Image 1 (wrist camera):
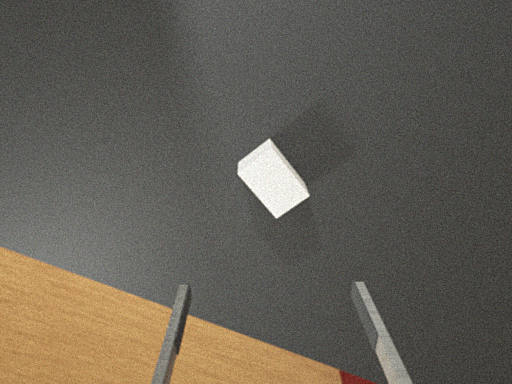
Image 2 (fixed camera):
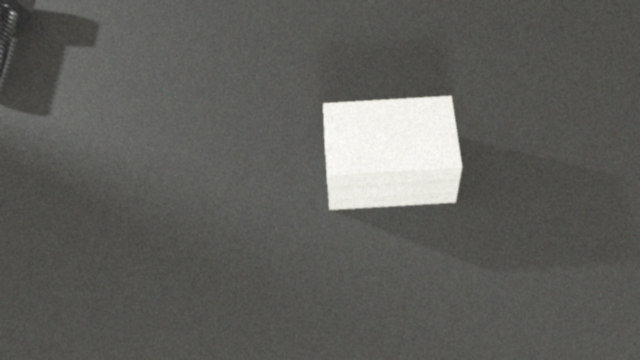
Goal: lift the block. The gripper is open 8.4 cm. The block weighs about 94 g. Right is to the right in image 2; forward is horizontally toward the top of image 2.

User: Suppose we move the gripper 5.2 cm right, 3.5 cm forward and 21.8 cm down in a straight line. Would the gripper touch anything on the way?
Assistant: Yes
